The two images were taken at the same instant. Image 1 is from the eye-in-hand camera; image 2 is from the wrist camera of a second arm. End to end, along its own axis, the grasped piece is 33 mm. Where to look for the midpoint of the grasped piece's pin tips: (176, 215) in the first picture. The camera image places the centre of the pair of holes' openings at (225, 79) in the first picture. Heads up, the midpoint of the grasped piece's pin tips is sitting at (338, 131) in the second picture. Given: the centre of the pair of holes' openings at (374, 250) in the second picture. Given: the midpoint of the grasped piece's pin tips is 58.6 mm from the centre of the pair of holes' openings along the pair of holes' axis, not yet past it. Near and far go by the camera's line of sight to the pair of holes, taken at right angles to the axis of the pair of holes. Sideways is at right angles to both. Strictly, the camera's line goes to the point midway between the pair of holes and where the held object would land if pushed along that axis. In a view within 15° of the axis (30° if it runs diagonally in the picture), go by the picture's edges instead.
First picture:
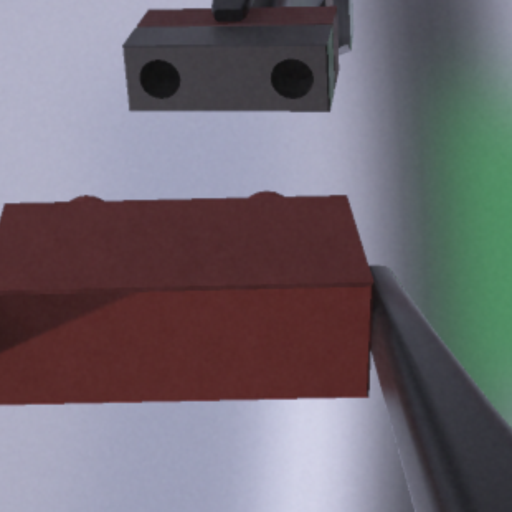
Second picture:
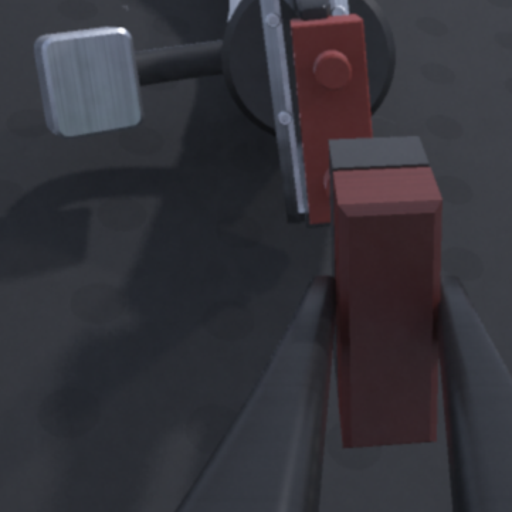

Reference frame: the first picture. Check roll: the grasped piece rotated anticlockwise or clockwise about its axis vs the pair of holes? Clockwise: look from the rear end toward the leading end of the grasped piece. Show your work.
Across its leading end, its midline runs from (61, 218) to (292, 213)
Matched to the pair of holes, that would run from (61, 224) to (292, 207)
So it's rolled about 3° clockwise
Answer: clockwise

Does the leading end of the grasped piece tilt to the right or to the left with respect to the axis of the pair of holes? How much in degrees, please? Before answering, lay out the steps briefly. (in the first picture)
Leading end at (176, 215)
30 mm back along its center line: (177, 333)
If it were straight, that would be at (126, 334)
The difference has a component of 46.4 px to the right
At about 8.35 px/mm, that's 46.4 / 8.35 = 5.6 mm
Its rear end leans asin(5.6 / 30) = 11° that way, so its leading end points to the left
Answer: 11° left

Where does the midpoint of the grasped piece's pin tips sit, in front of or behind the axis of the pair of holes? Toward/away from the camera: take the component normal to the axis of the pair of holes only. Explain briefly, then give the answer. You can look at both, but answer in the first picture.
The first picture: leading end at (176, 215), pair of holes at (225, 79)
The second picture: leading end at (338, 131), pair of holes at (374, 250)
Let g be the gap along the axis, d the offset away from the first picture's camera, and s the offset to the right in the first picture
s ≈ 1.7 mm
In the first picture it looks 20.8 mm out along the axis: 0.4 g + 0.92 d - 0.01 s = 20.8
In the second picture it looks -2.4 mm across the axis (right is positive): 0.96 d + 0.27 s = -2.4
Solving: g = 58.9 mm, d = -3.0 mm
Answer: in front

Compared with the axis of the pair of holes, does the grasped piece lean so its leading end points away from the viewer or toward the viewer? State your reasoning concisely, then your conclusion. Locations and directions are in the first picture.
Leading end at (176, 215)
30 mm back along its center line: (177, 333)
If it were straight, that would be at (126, 334)
The difference has a component of 17.9 px toward the viewer
At about 6.84 px/mm, that's 17.9 / 6.84 = 2.6 mm
Its rear end leans asin(2.6 / 30) = 5° that way, so its leading end points away from the viewer
Answer: away

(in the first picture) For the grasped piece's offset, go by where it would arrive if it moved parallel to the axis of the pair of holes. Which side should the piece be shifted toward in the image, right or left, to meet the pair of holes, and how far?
Left, 1.7 mm

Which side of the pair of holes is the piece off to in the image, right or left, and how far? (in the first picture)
Right, 1.7 mm
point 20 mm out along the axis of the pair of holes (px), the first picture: (206, 120)
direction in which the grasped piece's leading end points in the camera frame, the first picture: [0.00, -0.36, 0.93]
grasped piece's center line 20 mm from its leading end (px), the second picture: (333, 116)
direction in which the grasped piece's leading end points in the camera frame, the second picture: [0.10, 0.17, -0.98]
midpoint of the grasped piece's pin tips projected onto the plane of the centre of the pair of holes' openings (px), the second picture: (362, 267)
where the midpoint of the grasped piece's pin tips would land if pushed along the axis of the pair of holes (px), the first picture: (239, 69)

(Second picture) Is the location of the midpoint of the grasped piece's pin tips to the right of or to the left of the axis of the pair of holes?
left

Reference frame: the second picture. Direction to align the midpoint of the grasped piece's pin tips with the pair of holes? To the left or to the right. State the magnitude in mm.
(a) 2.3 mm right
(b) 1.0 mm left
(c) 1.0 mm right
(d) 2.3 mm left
a
